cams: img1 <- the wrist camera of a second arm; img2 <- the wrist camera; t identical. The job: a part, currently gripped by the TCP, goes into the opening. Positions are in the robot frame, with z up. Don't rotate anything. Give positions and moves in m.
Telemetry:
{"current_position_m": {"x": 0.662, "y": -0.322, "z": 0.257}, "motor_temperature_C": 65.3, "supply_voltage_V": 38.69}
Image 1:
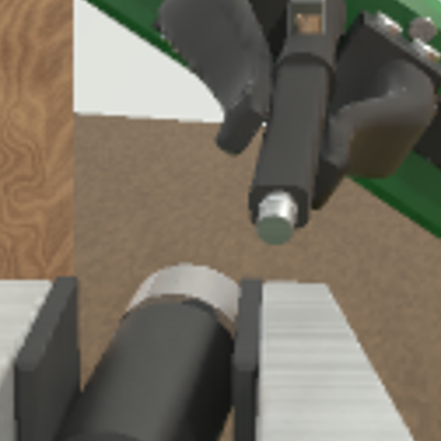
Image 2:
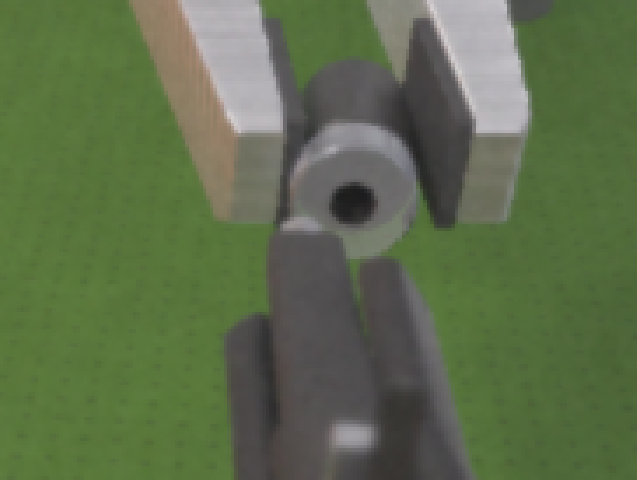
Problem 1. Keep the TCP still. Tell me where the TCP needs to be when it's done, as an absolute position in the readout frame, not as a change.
{"x": 0.662, "y": -0.322, "z": 0.257}
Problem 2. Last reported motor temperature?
65.3 C
